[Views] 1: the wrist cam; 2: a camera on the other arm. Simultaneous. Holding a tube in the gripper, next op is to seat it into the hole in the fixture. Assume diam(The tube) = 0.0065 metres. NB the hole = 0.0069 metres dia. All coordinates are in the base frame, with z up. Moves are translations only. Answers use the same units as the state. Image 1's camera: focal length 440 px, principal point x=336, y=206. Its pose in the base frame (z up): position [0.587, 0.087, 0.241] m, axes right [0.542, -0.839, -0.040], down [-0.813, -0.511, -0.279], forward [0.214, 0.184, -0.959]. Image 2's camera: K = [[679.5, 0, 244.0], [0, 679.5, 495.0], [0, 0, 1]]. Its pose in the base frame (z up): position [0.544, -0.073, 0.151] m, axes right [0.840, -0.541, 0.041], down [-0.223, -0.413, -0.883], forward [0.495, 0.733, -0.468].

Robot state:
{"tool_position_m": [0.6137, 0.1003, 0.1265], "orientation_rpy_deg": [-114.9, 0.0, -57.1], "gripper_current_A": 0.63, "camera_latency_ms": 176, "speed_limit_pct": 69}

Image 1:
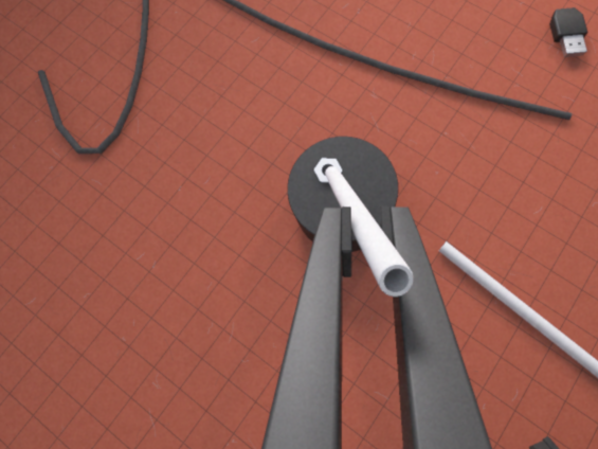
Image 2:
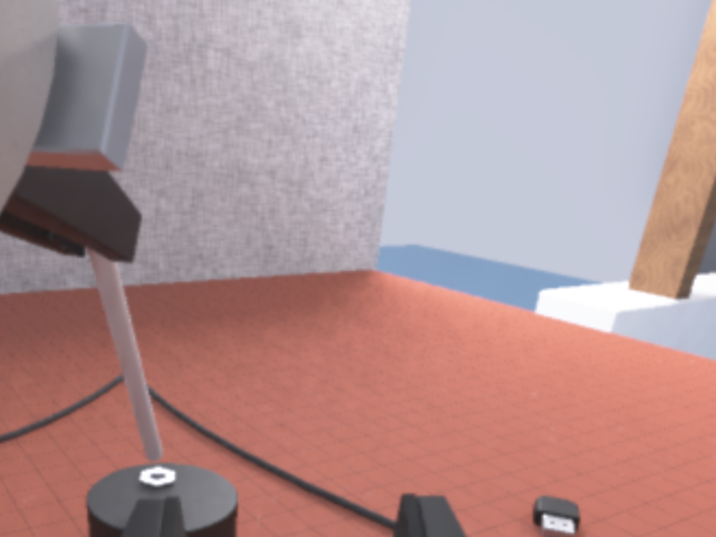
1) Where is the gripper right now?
[0.6137, 0.1003, 0.1265]
